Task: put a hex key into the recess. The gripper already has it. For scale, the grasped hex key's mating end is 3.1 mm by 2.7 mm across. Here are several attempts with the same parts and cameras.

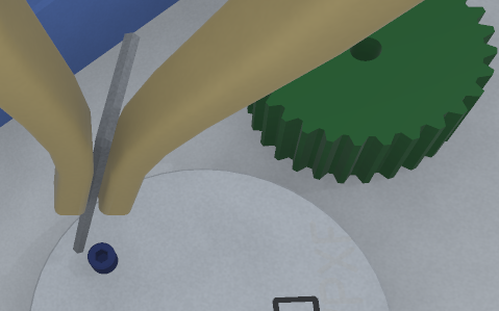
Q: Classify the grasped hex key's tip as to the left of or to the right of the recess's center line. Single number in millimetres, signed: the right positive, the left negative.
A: -5.5
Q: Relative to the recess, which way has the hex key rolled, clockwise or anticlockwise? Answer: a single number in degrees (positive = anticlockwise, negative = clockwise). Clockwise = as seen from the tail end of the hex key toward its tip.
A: -14.3
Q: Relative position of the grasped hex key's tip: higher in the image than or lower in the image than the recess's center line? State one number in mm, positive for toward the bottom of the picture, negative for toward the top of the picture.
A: -2.3

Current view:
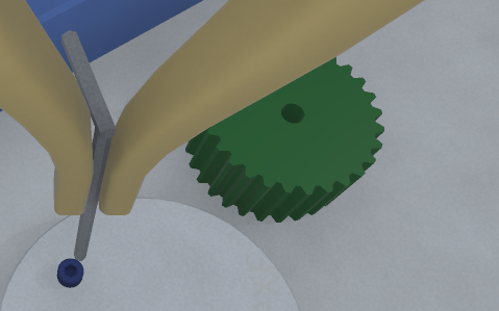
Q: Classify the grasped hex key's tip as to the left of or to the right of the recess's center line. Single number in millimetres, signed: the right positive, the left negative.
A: 1.4
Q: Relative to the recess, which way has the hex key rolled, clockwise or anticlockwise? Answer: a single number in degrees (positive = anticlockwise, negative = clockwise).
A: 15.4
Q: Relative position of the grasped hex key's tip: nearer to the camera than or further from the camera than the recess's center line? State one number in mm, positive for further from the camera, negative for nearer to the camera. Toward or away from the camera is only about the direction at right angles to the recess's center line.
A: 1.0

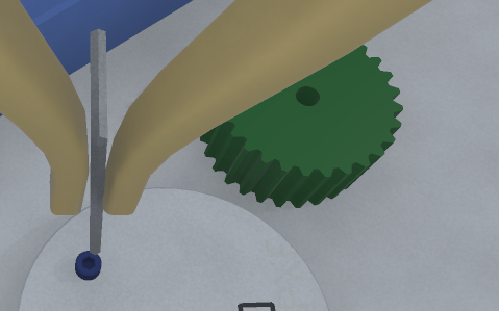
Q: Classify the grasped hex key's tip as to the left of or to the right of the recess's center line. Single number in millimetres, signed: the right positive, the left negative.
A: 1.0
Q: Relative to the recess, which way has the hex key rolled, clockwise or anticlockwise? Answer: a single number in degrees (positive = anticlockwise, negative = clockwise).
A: -3.6
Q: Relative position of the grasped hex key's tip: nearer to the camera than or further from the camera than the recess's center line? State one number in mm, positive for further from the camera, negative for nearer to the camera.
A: 0.7

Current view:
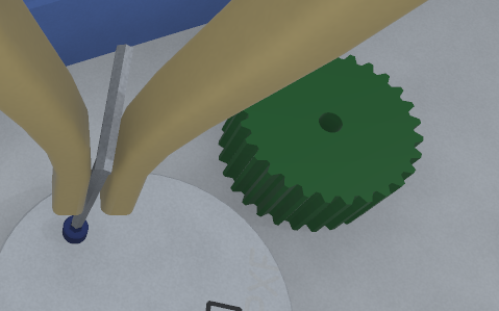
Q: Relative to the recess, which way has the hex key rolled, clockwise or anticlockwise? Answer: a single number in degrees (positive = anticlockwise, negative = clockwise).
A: 1.7
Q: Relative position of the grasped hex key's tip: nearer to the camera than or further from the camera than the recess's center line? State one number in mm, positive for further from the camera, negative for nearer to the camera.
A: -3.5

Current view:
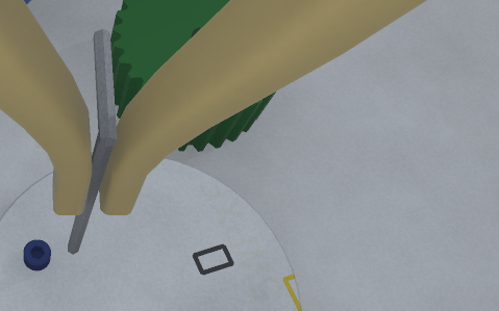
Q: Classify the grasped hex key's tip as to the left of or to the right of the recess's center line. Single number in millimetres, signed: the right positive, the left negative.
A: 8.7
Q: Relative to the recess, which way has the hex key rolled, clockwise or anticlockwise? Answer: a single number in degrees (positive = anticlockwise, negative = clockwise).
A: -18.0
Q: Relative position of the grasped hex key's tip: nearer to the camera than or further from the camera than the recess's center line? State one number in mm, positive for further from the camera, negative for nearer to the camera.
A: 2.2
